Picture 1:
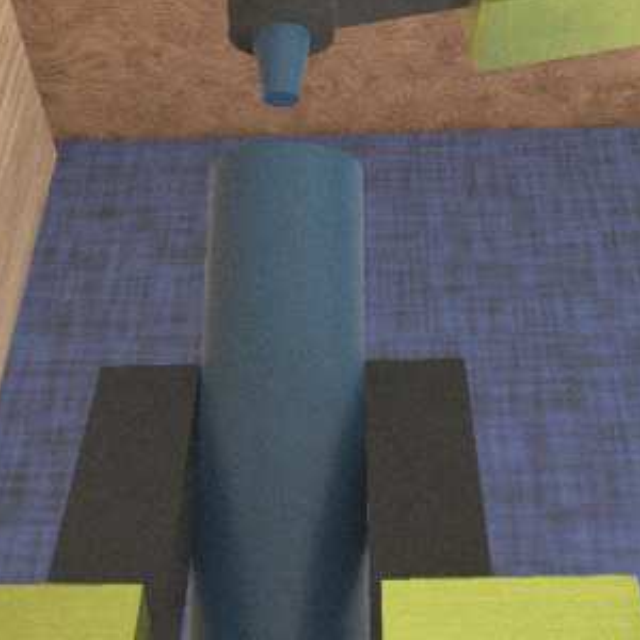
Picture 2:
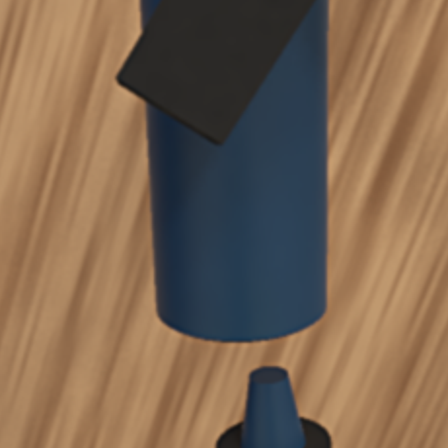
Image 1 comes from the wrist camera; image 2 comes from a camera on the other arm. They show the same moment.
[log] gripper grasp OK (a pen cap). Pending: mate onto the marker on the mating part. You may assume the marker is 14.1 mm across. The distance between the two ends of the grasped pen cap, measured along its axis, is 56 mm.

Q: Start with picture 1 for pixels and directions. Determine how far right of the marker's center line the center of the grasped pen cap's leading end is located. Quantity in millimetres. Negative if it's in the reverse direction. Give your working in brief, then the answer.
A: Leading end at (286, 170), marker at (280, 99)
Gap along the axis ≈ 8.0 mm
Pushed straight on, it lands at (287, 107)
Its miss has a component of 6.5 px right
Scale that way ≈ 8.54 px/mm
Offset = 6.5 / 8.54 = 0.8 mm
Answer: 0.8
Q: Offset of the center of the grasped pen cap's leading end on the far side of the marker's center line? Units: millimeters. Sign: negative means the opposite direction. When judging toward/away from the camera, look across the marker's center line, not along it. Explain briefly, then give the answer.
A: Picture 1: leading end at (286, 170), marker at (280, 99)
Picture 2: leading end at (242, 307), marker at (268, 374)
Let g be the gap along the axis, d the offset away from picture 1's camera, and s the offset to the right in picture 1
s ≈ 0.8 mm
In picture 1 it looks 8.2 mm out along the axis: 0.91 g + 0.42 d = 8.2
In picture 2 it looks -2.2 mm across the axis (right is positive): -0.99 d - 0.16 s = -2.2
Solving: g = 8.0 mm, d = 2.1 mm
Answer: 2.1
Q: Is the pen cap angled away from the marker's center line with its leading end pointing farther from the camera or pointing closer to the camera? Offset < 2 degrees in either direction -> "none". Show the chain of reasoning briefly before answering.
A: If it were straight, the pen cap would be seen about 69° from end-on
It's seen about 66° from end-on
Its tail end leans 69 - 66 = 3° closer to the camera, so its leading end points farther from the camera
Answer: farther
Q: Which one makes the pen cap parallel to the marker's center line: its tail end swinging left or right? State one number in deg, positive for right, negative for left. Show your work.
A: Leading end at (286, 170)
30 mm back along its center line: (282, 434)
If it were straight, that would be at (285, 436)
The difference has a component of 2.9 px left
At about 9.56 px/mm, that's 2.9 / 9.56 = 0.3 mm
Its tail end leans asin(0.3 / 30) = 1° that way, so its leading end points right
Answer: 1
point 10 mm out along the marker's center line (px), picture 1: (280, 179)
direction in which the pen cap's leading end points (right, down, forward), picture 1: [0.00, -0.90, 0.45]
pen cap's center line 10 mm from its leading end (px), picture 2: (239, 215)
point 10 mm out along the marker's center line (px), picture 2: (262, 287)
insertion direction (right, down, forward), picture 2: [0.04, 0.94, 0.34]
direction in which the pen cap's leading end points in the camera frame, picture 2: [0.00, 0.94, 0.34]
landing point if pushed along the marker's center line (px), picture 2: (247, 378)
